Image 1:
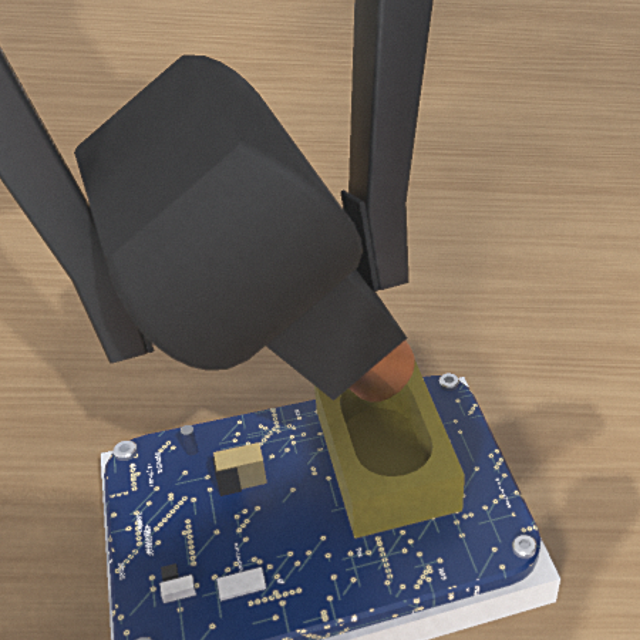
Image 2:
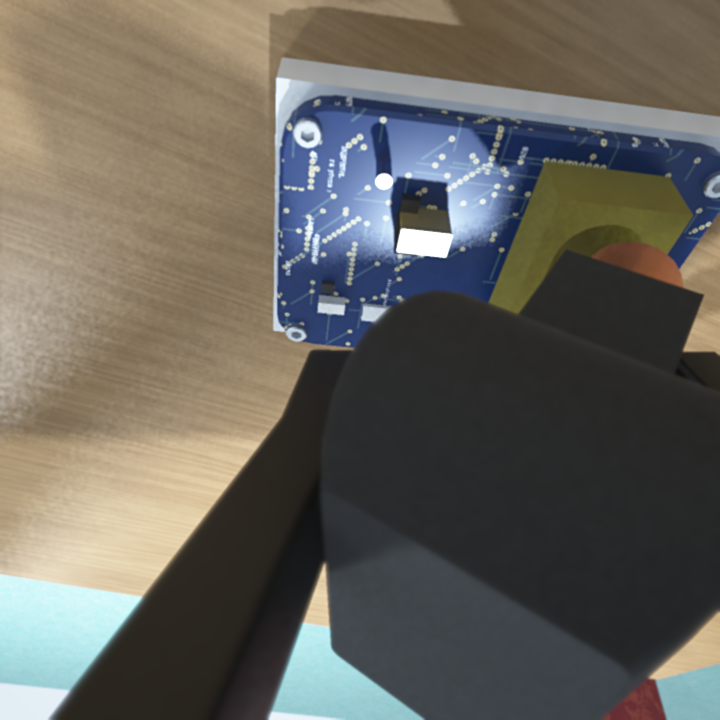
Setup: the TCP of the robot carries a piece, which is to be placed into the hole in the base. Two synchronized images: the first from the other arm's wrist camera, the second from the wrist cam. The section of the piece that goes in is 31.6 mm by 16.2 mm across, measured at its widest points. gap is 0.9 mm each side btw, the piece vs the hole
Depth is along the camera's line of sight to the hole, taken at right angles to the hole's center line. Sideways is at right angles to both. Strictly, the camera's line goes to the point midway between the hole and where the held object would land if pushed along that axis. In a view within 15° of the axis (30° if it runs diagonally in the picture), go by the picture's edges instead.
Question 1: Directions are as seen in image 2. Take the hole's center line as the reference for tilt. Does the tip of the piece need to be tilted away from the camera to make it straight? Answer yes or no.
no
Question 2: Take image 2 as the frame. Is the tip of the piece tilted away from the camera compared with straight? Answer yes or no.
yes
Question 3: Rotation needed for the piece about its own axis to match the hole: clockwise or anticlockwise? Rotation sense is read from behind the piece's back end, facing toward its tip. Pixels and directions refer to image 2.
Clockwise
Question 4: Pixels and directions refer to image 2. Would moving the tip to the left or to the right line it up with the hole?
Left
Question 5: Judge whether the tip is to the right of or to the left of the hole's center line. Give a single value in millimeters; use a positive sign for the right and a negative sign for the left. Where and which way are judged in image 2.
4.8
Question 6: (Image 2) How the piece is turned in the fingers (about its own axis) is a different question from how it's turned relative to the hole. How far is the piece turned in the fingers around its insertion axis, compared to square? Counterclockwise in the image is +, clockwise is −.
-2°
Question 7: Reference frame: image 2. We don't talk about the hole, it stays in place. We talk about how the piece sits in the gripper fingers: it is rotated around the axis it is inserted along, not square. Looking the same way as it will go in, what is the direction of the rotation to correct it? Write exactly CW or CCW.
CCW
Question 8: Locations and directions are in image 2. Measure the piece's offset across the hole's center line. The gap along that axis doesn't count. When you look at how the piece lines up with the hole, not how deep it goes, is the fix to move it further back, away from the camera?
Yes
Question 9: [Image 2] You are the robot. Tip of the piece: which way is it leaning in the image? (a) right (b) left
a
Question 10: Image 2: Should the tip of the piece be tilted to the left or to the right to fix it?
The tip should be tilted to the left.
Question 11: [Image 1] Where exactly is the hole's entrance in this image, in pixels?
(385, 422)
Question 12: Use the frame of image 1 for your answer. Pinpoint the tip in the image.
(374, 353)
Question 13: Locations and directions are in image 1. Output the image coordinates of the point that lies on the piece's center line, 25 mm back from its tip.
(309, 293)
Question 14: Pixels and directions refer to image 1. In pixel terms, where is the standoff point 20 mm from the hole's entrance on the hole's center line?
(383, 362)
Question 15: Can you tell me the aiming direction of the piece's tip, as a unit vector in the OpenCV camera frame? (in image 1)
[0.47, 0.52, 0.71]
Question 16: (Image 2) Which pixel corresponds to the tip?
(618, 313)
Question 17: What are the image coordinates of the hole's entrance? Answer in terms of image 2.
(581, 290)
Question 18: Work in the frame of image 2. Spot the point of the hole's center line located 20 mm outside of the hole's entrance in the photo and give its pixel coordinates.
(606, 361)
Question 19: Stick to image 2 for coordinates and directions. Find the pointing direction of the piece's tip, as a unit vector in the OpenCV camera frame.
[0.55, -0.58, 0.60]
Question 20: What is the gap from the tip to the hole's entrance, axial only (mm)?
15.4
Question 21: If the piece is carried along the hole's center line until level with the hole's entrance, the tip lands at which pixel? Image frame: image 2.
(596, 260)
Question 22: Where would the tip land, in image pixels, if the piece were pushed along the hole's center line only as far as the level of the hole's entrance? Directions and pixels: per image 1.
(376, 399)
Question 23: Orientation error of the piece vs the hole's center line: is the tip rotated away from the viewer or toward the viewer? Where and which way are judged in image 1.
Away
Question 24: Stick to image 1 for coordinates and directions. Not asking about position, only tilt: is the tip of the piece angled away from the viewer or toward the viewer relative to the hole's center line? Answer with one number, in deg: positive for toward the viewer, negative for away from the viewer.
-8
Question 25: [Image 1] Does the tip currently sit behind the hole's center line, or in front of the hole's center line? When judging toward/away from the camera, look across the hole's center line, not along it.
Behind
